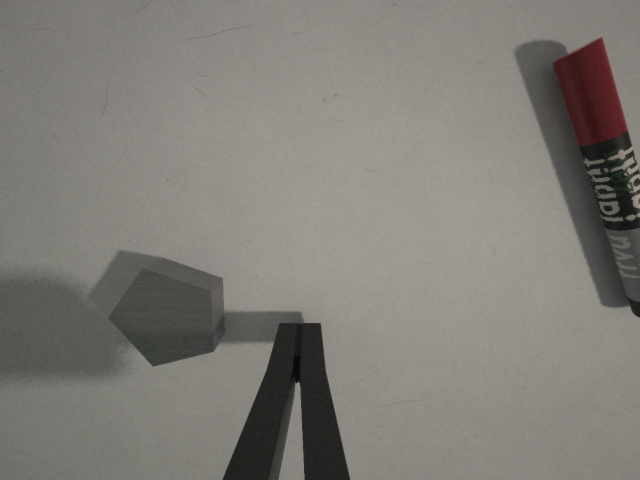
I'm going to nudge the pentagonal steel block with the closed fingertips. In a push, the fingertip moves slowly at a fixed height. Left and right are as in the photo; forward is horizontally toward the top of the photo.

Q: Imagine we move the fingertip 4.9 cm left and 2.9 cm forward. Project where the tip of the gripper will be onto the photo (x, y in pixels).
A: (205, 286)

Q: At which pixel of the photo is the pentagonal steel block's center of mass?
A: (174, 311)

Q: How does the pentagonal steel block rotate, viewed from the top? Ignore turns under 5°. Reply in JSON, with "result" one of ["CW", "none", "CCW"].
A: {"result": "CCW"}
